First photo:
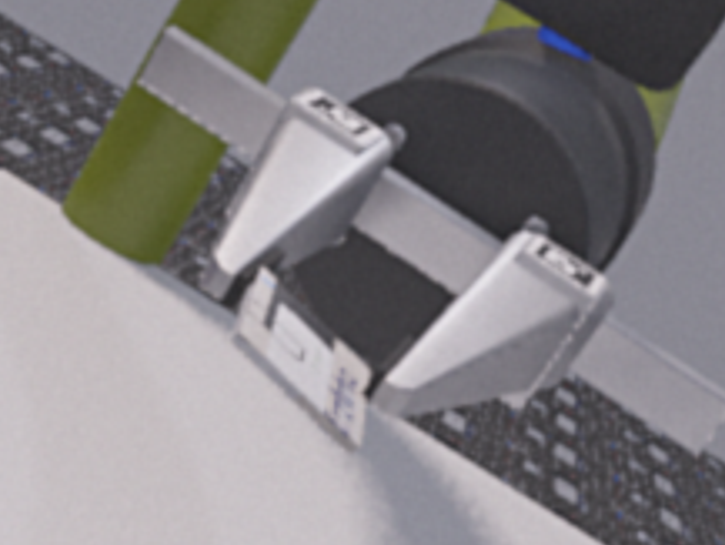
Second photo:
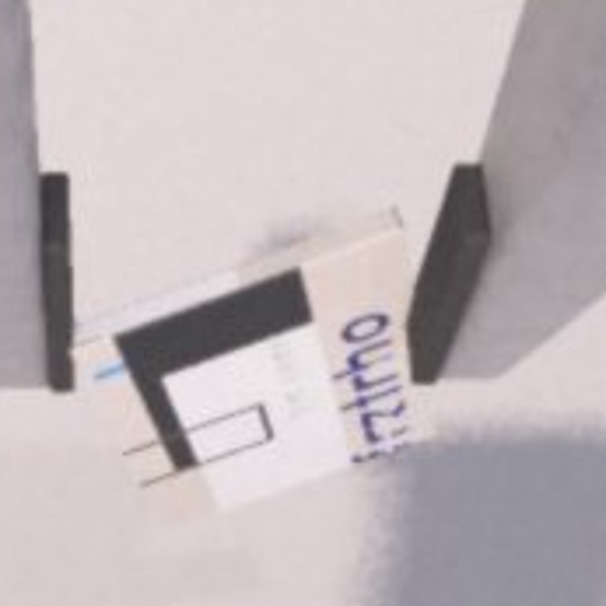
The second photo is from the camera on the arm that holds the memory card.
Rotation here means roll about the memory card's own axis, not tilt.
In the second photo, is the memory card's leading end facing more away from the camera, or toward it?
away
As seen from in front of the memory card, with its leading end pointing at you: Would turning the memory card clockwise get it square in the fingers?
no
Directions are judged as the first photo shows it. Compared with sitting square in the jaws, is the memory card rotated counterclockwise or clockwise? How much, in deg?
14° clockwise
